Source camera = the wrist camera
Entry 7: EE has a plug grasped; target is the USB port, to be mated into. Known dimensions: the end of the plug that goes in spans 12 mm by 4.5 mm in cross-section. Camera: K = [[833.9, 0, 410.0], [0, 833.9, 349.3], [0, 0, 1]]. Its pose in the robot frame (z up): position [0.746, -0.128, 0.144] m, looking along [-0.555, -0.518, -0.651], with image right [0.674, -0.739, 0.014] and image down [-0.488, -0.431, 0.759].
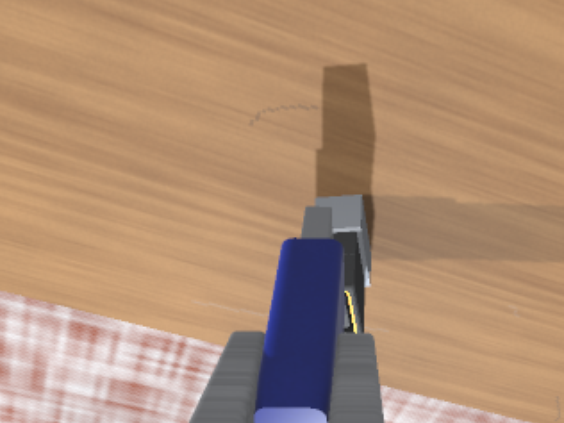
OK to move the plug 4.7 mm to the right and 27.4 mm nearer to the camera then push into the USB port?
No. That move goes the wrong way. Swing the plug's rear end 6 degrees further from the camera, pivoting on its tip. Roll it 6 degrees anticlockwise, as seen from its rear end. Move the plug 4.7 mm to the right and 27.4 mm further from the camera. Then slide it straight in.

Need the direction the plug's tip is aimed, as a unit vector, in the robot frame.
[-0.07, -0.07, -0.99]

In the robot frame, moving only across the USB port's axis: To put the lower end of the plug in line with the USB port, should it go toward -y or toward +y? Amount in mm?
-y, 19.6 mm

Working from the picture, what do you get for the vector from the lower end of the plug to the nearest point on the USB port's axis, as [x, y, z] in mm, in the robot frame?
[-19.6, -19.6, 0.0]

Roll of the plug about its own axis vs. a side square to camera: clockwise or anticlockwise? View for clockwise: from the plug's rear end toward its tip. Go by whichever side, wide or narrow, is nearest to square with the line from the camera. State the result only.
Anticlockwise

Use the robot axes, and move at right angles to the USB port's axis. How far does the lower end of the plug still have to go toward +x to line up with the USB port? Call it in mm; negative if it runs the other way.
-19.6

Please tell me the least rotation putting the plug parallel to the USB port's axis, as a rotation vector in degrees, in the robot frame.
[4, -4, 0]

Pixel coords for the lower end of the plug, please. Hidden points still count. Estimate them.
[319, 234]

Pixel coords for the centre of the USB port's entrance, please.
[339, 314]

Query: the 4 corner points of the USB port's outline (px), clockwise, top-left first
[322, 294], [347, 292], [355, 334], [331, 335]

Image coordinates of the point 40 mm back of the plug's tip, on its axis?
[298, 403]

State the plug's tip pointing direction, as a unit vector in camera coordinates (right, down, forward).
[-0.01, -0.69, 0.72]

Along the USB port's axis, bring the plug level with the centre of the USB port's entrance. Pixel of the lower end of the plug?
[322, 209]

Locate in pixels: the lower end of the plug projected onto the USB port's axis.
[337, 339]
